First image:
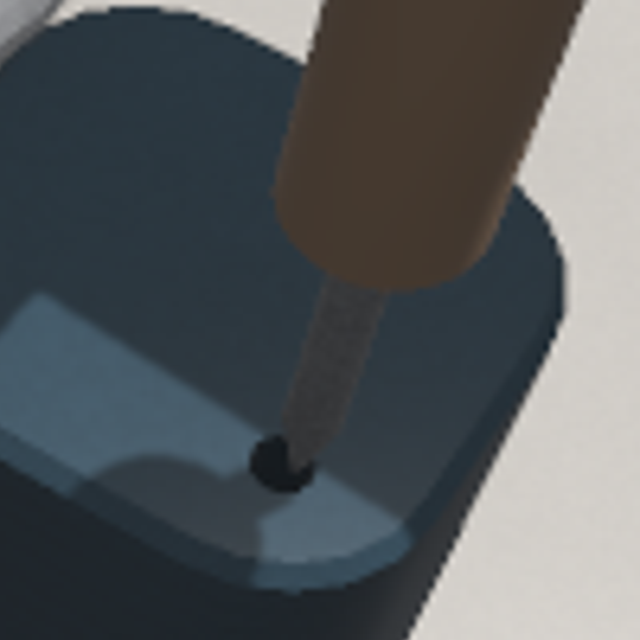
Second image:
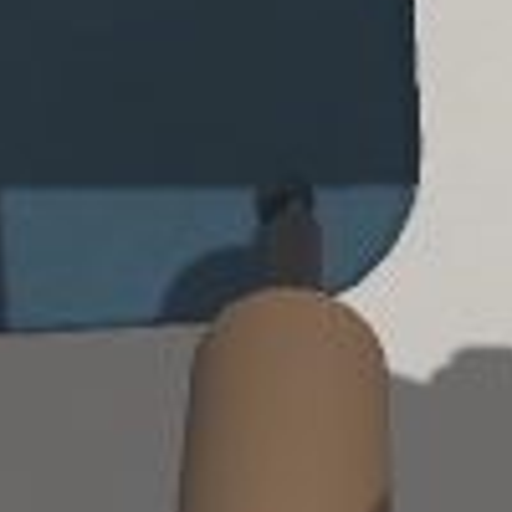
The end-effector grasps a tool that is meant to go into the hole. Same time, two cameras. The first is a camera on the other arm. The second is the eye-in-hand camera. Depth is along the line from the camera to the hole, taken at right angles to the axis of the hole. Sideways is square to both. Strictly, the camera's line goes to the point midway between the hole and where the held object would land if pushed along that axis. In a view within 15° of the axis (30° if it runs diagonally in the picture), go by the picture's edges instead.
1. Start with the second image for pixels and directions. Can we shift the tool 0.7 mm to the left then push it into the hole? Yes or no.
Yes. It's already straight, so go ahead.
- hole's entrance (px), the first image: (282, 464)
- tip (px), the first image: (296, 468)
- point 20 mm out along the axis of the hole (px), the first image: (380, 201)
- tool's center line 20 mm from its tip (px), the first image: (381, 211)
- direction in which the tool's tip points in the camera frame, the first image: [0.00, 0.47, 0.88]
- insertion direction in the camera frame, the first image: [-0.04, 0.48, 0.88]
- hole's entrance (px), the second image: (283, 203)
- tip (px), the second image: (296, 201)
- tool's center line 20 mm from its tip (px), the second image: (289, 370)
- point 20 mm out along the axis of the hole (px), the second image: (282, 358)
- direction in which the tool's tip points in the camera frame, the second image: [-0.01, -0.47, 0.88]
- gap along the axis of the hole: 0.2 mm
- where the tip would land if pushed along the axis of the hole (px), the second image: (296, 200)
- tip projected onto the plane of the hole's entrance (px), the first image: (295, 470)
